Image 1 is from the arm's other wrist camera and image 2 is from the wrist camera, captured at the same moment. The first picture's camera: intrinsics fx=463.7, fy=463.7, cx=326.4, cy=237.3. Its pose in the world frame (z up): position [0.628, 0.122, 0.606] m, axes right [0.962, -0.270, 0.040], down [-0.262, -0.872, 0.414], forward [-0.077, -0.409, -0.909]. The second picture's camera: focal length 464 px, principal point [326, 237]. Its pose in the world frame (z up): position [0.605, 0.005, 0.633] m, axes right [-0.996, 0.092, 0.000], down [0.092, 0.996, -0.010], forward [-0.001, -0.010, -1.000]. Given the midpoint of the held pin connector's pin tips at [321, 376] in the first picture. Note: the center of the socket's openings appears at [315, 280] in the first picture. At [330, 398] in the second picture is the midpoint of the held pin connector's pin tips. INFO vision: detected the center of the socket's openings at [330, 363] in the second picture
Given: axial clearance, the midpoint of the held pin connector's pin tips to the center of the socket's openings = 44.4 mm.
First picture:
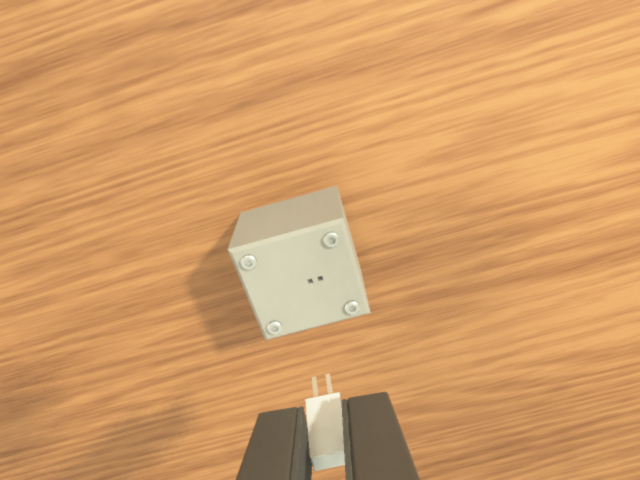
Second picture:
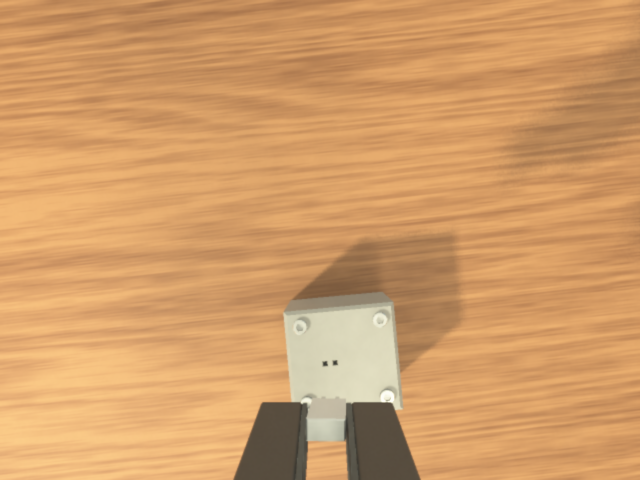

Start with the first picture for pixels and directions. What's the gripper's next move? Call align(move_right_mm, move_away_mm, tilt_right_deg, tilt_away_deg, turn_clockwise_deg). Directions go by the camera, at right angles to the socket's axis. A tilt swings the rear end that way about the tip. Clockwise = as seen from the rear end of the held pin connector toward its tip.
align(-0.7, -2.5, -3, -3, -5)
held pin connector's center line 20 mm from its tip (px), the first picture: [329, 445]
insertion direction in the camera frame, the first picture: [-0.04, -0.41, 0.91]
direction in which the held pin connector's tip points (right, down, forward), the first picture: [-0.10, -0.46, 0.88]
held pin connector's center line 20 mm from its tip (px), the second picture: [326, 424]
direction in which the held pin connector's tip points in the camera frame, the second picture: [0.05, 0.08, 1.00]
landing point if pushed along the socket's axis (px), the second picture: [329, 355]
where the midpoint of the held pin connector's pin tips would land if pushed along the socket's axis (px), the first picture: [317, 286]
